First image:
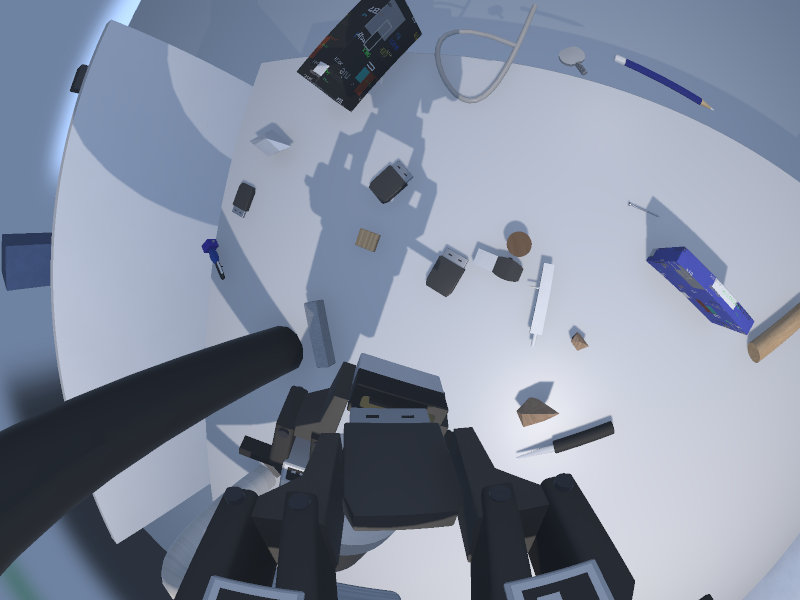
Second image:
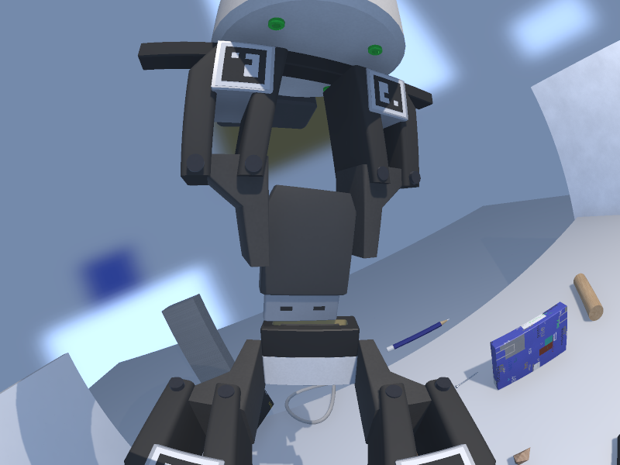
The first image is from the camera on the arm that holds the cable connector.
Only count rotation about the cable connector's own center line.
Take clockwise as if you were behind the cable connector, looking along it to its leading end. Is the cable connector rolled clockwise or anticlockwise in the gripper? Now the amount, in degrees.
Clockwise, 6.9°
